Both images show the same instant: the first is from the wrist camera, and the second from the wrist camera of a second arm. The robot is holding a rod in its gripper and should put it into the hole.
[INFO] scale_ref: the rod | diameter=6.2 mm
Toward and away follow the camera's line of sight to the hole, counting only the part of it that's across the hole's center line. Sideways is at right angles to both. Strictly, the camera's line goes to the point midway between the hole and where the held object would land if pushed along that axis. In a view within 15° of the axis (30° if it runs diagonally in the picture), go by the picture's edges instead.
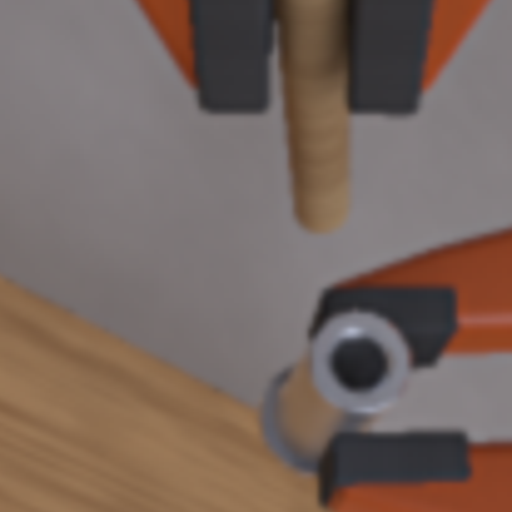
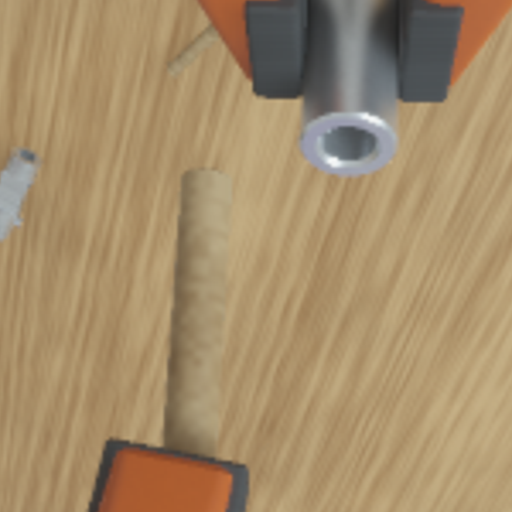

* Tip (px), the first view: (321, 208)
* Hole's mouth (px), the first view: (360, 360)
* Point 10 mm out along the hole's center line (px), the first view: (383, 331)
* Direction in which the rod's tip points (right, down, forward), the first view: [0.08, 0.19, 0.98]
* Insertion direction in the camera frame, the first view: [-0.15, 0.21, 0.97]
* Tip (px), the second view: (206, 177)
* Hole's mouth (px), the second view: (348, 147)
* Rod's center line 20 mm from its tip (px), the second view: (196, 338)
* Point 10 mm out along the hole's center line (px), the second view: (345, 218)
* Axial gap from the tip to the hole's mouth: 2.1 mm
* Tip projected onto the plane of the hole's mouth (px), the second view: (208, 163)
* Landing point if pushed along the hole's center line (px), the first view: (317, 216)
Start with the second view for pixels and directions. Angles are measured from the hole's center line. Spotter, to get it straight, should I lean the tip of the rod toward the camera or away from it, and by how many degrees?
Away from the camera, 13°
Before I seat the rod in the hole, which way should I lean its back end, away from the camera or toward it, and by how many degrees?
Toward the camera, by 13 degrees.
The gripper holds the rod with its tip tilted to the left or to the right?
The tip is tilted to the left.
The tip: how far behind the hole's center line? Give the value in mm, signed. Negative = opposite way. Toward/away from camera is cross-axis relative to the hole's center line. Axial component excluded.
5.3
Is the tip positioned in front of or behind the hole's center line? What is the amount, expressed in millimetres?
Behind, 5.3 mm
